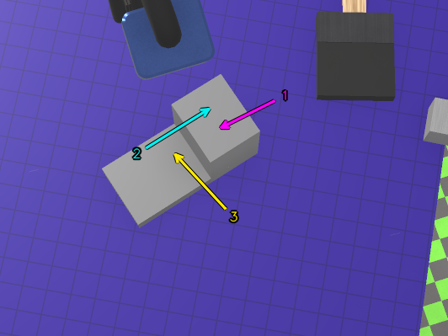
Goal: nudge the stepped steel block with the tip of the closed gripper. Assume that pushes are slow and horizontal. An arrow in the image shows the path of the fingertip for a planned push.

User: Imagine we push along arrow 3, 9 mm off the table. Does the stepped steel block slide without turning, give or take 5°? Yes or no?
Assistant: No
